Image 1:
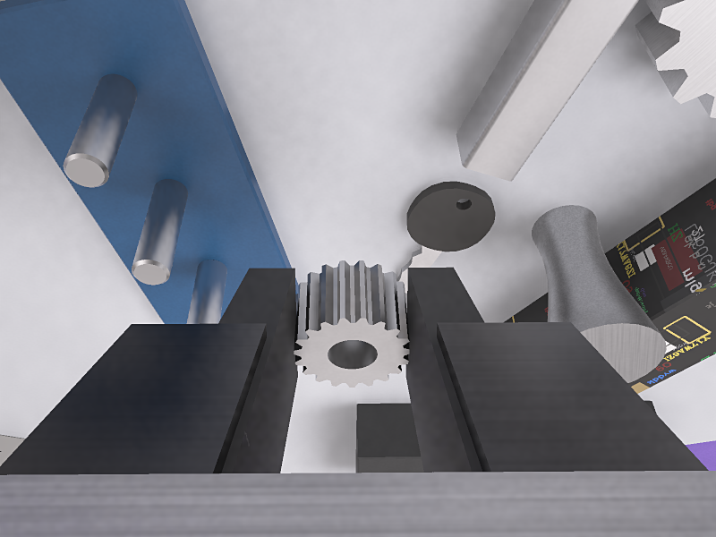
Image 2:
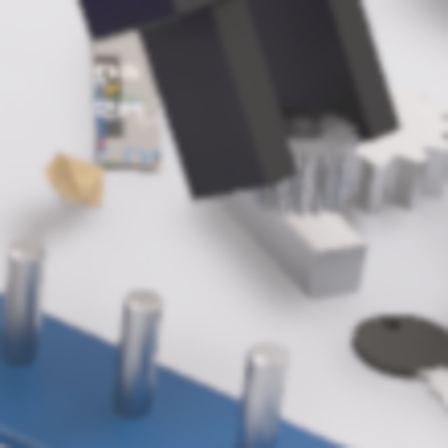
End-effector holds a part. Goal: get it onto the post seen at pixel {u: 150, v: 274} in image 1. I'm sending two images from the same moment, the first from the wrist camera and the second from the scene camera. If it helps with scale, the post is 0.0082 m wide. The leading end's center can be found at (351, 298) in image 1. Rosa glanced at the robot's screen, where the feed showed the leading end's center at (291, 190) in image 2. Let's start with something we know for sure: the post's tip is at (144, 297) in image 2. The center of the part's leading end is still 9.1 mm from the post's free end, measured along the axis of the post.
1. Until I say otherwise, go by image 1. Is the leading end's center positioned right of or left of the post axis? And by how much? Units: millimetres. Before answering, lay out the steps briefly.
Leading end at (351, 298), post at (150, 274)
Gap along the axis ≈ 9.1 mm
Pushed straight on, it lands at (351, 265)
Its miss has a component of 198.4 px right
Scale that way ≈ 4.65 px/mm
Offset = 198.4 / 4.65 = 42.7 mm
Answer: right, 42.7 mm
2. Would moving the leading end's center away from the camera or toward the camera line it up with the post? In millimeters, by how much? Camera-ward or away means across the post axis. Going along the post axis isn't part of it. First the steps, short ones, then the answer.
Image 1: leading end at (351, 298), post at (150, 274)
Image 2: leading end at (291, 190), post at (144, 297)
Let g be the gap along the axis, d the offset away from image 1's camera, and s the offset to the right in image 1
s ≈ 42.7 mm
In image 1 it looks -4.5 mm out along the axis: 0.77 g + 0.63 d - 0.12 s = -4.5
In image 2 it looks 25.6 mm out along the axis: 0.85 g - 0.42 d + 0.32 s = 25.6
Solving: g = 9.1 mm, d = -10.1 mm
Answer: away, 10.1 mm
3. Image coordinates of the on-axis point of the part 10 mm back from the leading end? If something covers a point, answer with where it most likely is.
(352, 336)
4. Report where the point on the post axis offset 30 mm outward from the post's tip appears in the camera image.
(120, 393)
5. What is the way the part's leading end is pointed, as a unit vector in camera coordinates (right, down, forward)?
[-0.02, -0.73, 0.68]
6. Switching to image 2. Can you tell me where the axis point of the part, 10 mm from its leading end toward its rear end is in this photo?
(298, 148)
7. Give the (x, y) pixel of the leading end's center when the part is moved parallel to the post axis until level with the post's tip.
(285, 228)
